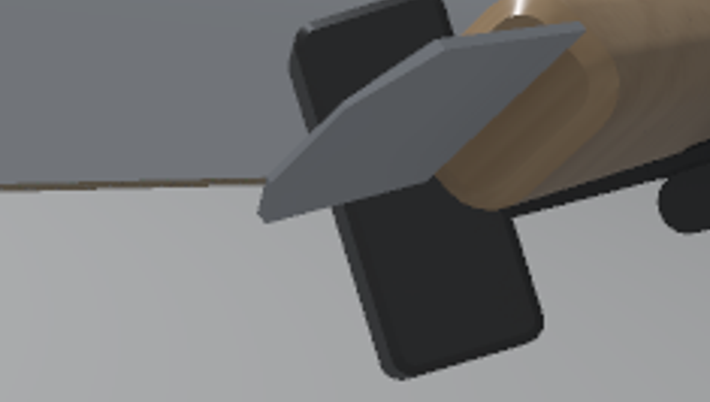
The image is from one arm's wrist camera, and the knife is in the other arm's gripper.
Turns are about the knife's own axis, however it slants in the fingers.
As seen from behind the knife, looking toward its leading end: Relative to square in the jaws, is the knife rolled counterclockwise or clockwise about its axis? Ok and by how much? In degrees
23 degrees clockwise
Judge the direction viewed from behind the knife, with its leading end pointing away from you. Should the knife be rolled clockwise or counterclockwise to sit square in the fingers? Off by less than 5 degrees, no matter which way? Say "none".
counterclockwise
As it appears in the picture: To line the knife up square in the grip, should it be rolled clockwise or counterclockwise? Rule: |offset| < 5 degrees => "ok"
clockwise
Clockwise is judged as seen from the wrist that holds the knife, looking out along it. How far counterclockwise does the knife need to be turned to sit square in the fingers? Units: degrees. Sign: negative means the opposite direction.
23
